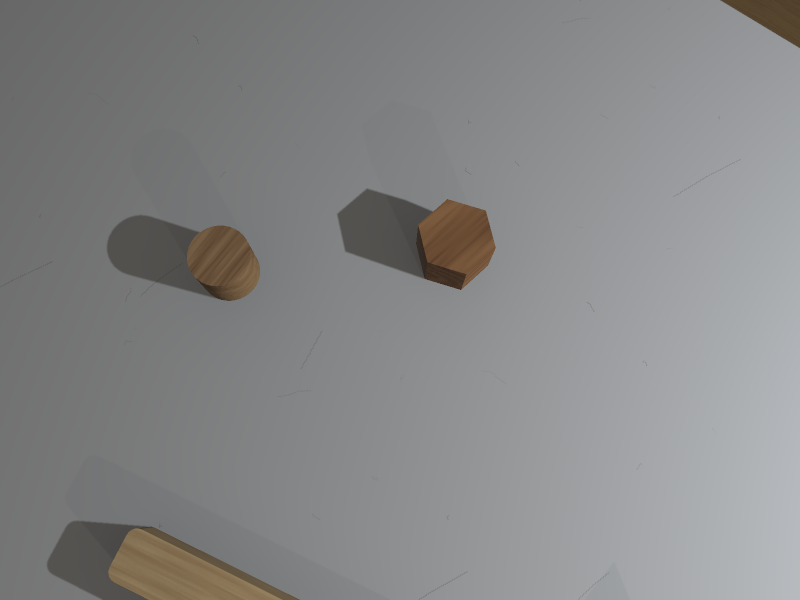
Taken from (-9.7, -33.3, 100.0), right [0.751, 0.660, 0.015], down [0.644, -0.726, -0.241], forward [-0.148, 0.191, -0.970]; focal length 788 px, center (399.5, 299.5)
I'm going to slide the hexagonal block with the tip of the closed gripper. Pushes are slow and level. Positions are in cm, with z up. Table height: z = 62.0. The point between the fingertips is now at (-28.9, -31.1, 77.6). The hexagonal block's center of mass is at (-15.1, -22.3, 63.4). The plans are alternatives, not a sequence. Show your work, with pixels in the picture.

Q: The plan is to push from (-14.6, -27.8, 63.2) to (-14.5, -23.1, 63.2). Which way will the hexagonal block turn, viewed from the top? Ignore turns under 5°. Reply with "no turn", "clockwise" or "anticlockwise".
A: Center of mass: (454, 245)
Path: (387, 336) to (452, 266)
Looking along the push, its line passes 0.6 cm right of the center of mass.
Pushing on the right turns it counterclockwise.
Answer: anticlockwise

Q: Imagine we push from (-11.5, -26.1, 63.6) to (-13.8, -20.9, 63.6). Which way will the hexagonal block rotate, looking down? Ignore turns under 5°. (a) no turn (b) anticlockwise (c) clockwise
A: Center of mass: (454, 245)
Path: (462, 350) to (494, 242)
Looking along the push, its line passes 1.8 cm right of the center of mass.
Pushing on the right turns it counterclockwise.
Answer: b

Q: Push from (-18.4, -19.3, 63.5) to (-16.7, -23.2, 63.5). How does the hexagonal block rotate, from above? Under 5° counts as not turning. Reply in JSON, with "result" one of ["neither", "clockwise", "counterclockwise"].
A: Center of mass: (454, 245)
Path: (443, 160) to (419, 237)
Looking along the push, its line passes 1.8 cm right of the center of mass.
Pushing on the right turns it counterclockwise.
Answer: {"result": "counterclockwise"}
